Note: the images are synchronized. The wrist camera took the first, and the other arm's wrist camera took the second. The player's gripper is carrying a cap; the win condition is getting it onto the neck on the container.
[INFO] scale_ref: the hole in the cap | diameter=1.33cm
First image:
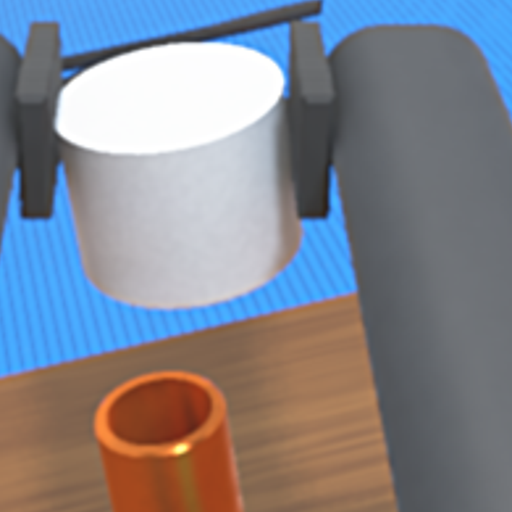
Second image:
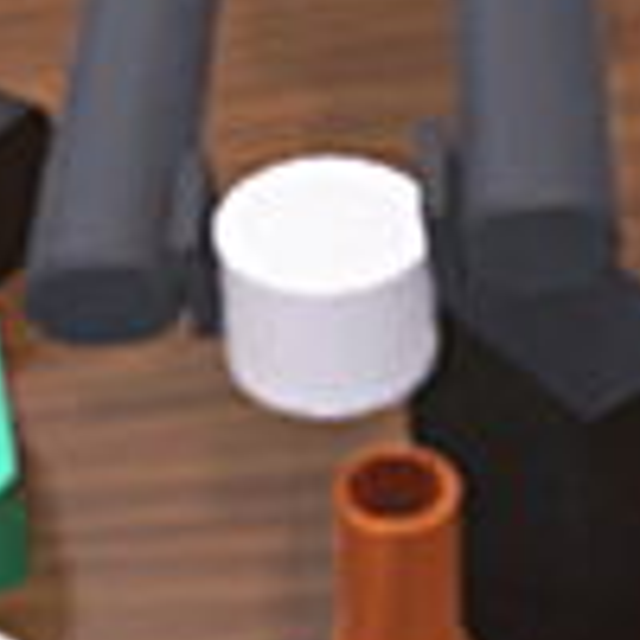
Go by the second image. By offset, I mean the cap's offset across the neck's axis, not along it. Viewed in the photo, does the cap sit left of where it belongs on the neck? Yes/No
Yes
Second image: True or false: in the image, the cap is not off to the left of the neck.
False
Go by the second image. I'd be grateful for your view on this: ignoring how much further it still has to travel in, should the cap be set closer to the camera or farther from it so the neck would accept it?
closer
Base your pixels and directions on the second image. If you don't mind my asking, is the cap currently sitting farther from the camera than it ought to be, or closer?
farther
